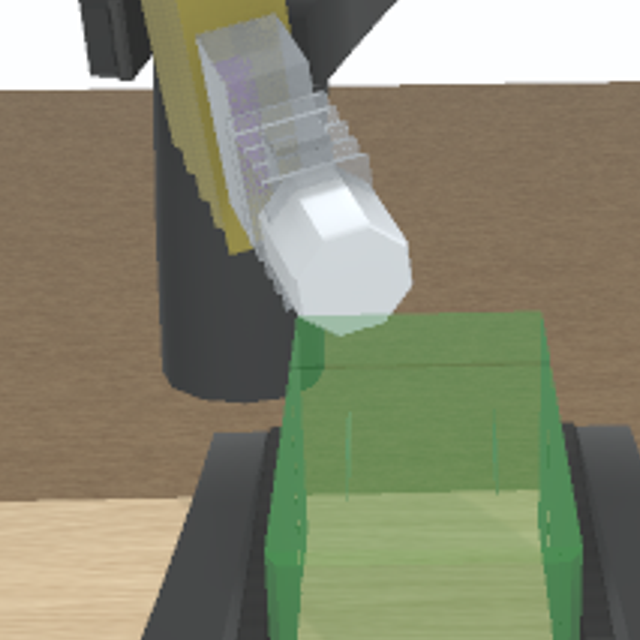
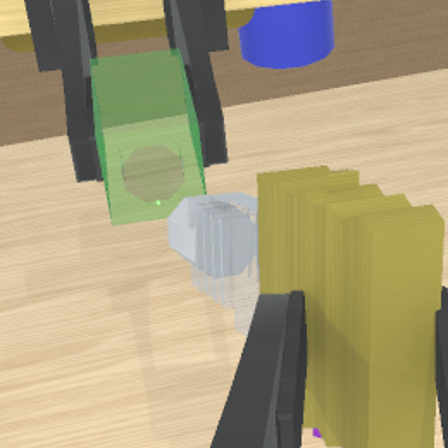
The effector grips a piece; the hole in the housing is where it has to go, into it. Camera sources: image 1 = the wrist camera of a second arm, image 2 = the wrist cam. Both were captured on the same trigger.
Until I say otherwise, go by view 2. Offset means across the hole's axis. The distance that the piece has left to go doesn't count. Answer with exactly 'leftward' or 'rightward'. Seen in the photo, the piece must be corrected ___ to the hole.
leftward
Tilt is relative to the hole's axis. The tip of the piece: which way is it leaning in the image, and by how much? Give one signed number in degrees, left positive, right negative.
20°
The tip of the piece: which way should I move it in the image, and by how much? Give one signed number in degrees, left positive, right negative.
-20°
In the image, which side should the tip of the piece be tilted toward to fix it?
Right
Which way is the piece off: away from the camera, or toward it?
toward
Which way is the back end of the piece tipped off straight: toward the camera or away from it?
The back end is tipped toward the camera.
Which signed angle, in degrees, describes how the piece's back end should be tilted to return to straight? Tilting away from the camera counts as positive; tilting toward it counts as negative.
+12°
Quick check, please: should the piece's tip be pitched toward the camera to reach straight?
Yes
